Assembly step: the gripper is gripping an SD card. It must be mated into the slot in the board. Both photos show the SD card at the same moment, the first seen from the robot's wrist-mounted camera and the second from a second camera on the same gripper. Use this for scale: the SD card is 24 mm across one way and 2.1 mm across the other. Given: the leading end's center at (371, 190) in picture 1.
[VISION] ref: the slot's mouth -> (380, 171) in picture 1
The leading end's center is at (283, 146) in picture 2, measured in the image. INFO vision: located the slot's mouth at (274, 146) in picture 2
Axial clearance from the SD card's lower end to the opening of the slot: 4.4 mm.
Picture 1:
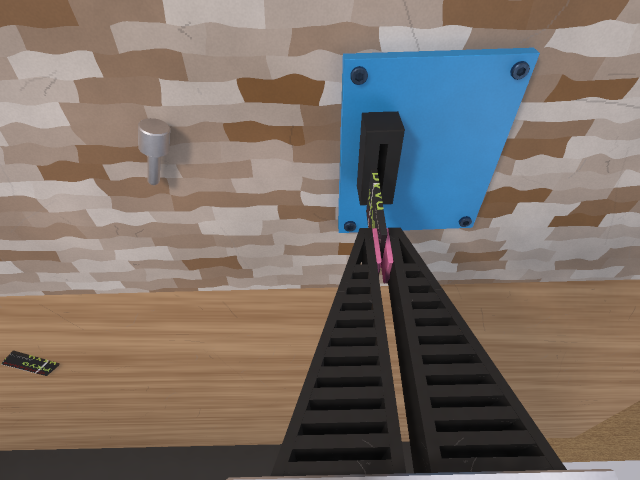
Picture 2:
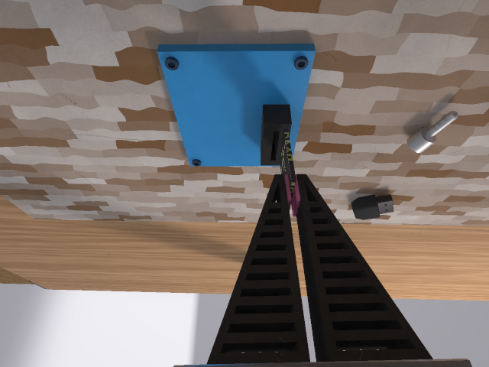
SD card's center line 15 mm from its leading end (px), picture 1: (375, 219)
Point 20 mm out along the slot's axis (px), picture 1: (389, 204)
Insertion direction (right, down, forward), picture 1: [-0.04, -0.73, 0.68]
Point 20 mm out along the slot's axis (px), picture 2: (276, 177)
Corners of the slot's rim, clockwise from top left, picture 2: (273, 131), (279, 131), (275, 160), (270, 160)
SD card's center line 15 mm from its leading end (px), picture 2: (286, 167)
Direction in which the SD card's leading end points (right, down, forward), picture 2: [-0.02, -0.79, 0.61]
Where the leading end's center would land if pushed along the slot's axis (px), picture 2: (283, 139)
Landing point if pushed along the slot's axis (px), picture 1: (369, 183)
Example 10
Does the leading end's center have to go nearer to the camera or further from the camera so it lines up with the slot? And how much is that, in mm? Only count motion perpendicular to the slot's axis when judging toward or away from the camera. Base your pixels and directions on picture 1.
Nearer, 4.8 mm
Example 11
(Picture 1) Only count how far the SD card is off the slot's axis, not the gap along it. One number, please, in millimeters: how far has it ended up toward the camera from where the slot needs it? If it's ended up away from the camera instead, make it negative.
-4.8 mm
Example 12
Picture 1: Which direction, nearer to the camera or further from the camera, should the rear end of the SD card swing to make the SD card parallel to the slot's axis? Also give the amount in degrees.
Nearer, 5°
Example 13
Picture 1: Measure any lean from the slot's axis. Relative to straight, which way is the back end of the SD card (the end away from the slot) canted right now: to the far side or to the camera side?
Far side
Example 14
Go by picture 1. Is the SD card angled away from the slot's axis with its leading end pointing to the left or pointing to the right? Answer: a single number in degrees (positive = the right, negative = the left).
+3
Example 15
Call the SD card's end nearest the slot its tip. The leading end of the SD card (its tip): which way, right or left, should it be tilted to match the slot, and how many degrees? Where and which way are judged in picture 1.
Left, 3°
